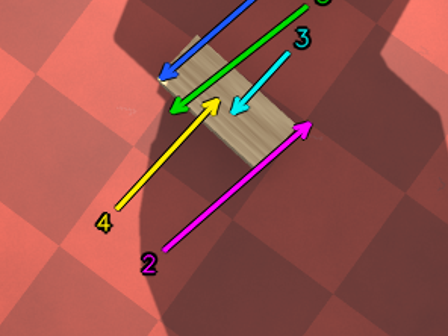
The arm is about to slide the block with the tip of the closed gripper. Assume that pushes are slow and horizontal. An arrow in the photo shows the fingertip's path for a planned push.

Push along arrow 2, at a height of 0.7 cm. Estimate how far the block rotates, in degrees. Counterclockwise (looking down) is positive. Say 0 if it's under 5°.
56
